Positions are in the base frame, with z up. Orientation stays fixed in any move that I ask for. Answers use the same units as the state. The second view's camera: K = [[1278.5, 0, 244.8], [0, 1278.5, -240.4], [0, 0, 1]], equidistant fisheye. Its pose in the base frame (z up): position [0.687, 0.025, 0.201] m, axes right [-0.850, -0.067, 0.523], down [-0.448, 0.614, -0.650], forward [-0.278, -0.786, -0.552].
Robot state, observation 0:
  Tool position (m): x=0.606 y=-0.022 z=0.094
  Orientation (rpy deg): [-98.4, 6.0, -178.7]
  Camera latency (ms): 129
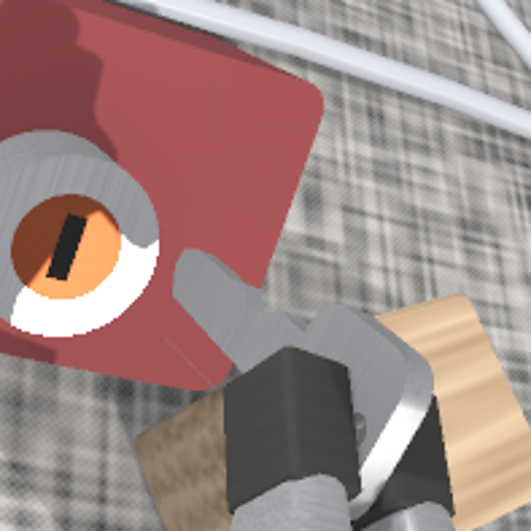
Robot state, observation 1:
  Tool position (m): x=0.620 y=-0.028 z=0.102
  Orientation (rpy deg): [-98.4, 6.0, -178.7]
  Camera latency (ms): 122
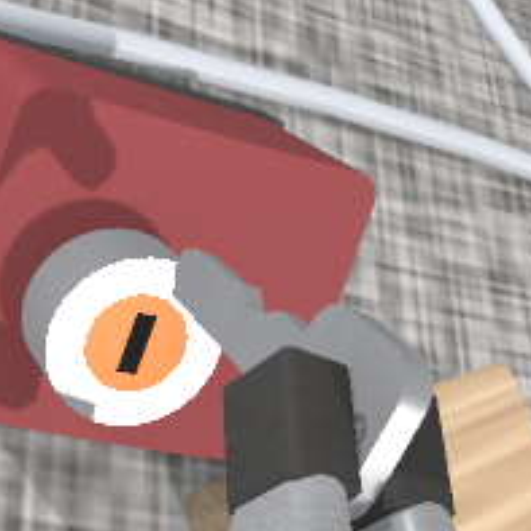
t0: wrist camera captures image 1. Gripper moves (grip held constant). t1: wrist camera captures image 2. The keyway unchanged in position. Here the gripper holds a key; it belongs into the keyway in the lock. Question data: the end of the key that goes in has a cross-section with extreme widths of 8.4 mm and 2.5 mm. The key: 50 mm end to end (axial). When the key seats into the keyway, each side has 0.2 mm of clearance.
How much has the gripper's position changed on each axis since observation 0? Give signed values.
x=0.014 y=-0.006 z=0.008
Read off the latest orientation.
[-98.4, 6.0, -178.7]
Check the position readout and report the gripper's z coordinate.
0.102
